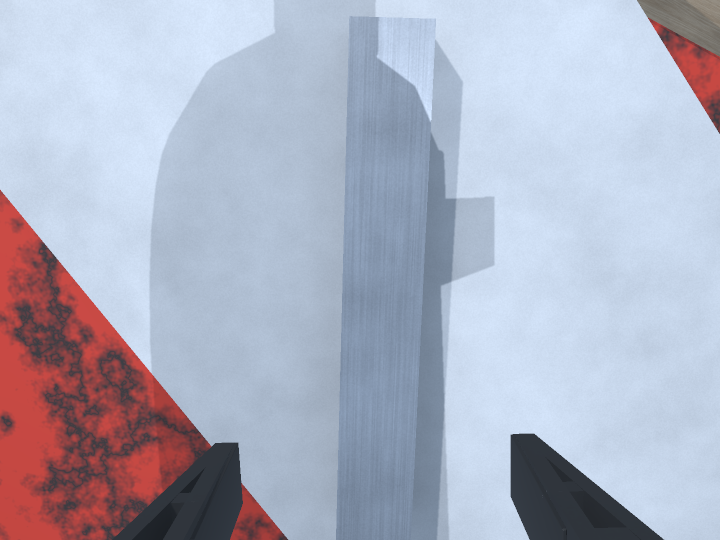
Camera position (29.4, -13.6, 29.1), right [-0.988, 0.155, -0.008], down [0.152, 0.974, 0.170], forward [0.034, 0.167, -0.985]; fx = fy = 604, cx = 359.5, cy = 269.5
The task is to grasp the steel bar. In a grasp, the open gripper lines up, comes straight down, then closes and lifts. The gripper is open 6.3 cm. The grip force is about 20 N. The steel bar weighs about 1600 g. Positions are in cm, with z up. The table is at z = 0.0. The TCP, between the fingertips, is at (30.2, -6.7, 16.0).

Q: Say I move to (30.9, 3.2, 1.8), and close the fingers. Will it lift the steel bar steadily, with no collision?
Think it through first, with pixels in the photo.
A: Open fingertips: (324, 514) and (452, 510)
Their height above the table: 1.8 cm
Way in: clear.
The fingers overlap it by 0.5 cm from their tips.
Width at the pads: 3.6 cm
Once gripped, the pads press on it head-on.
Weight: about 1600 g
Center of mass: (381, 293), 10.9 cm horizontally from the middle of where it's gripped
That's more twist than the pads can resist.
Answer: No

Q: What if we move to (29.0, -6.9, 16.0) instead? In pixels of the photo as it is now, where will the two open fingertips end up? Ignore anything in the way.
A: (289, 458) and (560, 450)

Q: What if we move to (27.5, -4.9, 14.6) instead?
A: (367, 493) and (610, 486)

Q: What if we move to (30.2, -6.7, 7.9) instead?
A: (285, 362) and (457, 357)

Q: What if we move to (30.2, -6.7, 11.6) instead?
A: (270, 400) and (475, 394)

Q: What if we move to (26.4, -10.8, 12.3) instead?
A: (374, 252) and (600, 244)

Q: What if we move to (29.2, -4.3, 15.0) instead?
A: (304, 532) and (550, 525)

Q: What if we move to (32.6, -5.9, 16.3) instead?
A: (144, 524) and (415, 517)

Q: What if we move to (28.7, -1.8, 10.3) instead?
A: (346, 514) and (532, 508)
